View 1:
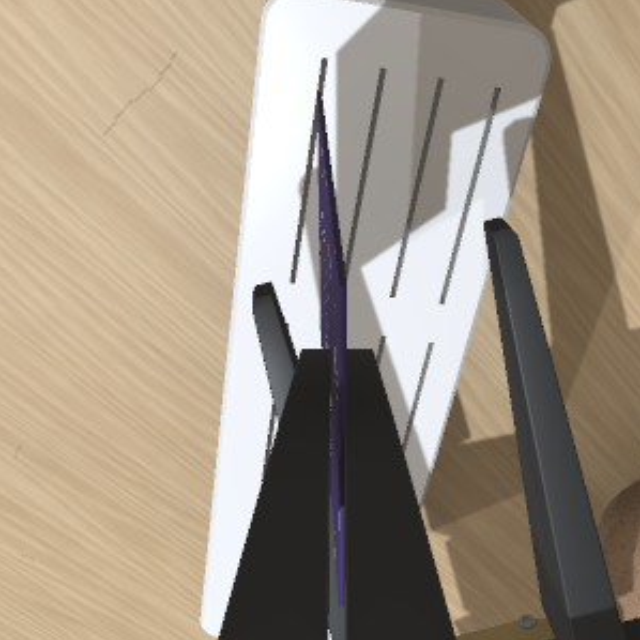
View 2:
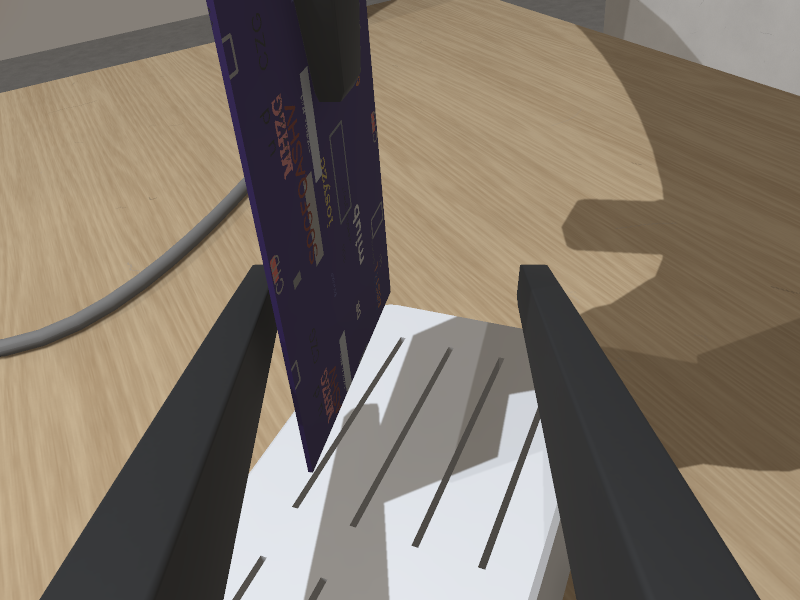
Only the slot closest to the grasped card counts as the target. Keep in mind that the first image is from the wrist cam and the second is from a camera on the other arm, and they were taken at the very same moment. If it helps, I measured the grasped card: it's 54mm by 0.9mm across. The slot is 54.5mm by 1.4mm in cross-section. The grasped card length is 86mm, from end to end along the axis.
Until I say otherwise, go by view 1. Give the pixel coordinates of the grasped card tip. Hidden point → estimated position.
(320, 218)
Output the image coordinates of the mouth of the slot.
(307, 179)
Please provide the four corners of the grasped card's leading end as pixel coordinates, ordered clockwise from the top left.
(317, 99), (321, 98), (323, 320), (320, 320)
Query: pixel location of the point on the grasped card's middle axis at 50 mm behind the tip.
(330, 332)
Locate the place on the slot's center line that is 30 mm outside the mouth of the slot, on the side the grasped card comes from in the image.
(304, 229)
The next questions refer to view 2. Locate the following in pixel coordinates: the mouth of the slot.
(355, 412)
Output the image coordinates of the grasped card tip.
(355, 369)
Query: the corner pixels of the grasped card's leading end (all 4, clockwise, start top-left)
(385, 295), (389, 296), (315, 467), (311, 466)
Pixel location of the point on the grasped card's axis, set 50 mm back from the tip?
(325, 147)
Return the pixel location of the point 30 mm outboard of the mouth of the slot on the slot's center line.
(335, 307)
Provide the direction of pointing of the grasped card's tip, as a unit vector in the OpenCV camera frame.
[0.06, 0.79, 0.61]
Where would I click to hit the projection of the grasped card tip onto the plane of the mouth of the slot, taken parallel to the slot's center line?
(365, 424)
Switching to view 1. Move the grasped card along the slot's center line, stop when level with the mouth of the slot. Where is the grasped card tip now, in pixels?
(321, 192)
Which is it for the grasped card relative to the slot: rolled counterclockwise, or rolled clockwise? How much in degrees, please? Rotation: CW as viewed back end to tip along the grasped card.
Counterclockwise, 9 degrees
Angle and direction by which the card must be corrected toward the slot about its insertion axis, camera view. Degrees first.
9° clockwise
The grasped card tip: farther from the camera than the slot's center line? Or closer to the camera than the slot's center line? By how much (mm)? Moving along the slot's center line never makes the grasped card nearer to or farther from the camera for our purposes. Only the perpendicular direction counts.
Farther, 3.0 mm
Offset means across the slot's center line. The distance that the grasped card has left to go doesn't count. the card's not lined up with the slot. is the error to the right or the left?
to the right
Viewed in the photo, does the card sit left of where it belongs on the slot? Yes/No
No
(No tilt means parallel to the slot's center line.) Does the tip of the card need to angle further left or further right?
Further right
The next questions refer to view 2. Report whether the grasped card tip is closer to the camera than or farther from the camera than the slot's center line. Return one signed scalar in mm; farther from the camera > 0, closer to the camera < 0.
-4.2
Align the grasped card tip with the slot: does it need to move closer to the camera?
No
